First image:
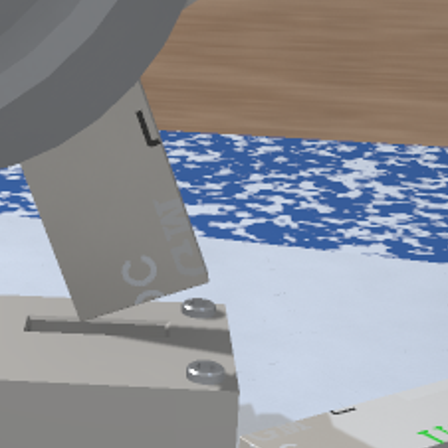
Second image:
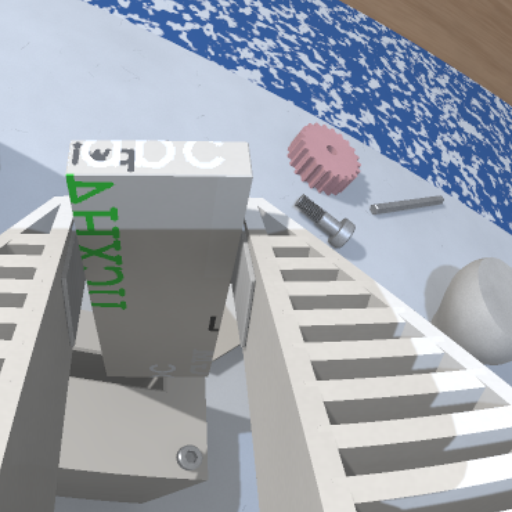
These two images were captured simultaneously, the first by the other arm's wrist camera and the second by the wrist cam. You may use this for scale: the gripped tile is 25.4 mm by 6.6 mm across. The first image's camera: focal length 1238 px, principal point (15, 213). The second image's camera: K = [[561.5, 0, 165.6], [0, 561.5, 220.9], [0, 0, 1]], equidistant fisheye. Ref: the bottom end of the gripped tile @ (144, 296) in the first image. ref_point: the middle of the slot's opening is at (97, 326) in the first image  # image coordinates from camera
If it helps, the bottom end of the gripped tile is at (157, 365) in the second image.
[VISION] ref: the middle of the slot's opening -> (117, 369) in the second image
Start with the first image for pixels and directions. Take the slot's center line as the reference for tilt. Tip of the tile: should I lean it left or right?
Left.
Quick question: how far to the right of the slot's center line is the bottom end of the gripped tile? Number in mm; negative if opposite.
+8.8
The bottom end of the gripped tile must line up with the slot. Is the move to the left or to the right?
left
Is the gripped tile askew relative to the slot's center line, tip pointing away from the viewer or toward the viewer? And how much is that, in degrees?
0 deg
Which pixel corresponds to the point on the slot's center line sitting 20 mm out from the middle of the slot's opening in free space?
(99, 226)
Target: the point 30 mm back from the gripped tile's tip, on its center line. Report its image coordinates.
(91, 152)
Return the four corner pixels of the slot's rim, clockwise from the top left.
(30, 316), (165, 322), (166, 336), (27, 330)
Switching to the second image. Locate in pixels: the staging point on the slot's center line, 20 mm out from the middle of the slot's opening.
(143, 340)
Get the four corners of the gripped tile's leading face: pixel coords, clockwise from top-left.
(108, 352), (207, 353), (208, 377), (107, 376)
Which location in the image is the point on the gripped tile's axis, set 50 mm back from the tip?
(158, 261)
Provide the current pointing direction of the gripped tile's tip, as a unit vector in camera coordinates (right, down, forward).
[-0.02, 0.59, 0.81]
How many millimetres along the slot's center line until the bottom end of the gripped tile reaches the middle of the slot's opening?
6.3 mm
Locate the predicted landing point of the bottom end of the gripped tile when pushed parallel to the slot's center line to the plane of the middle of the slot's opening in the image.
(149, 373)
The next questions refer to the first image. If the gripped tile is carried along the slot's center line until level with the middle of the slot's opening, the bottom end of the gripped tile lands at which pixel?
(143, 327)
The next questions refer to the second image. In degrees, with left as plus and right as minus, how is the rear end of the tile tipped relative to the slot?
+21°
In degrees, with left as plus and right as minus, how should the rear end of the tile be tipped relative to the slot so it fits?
-21°
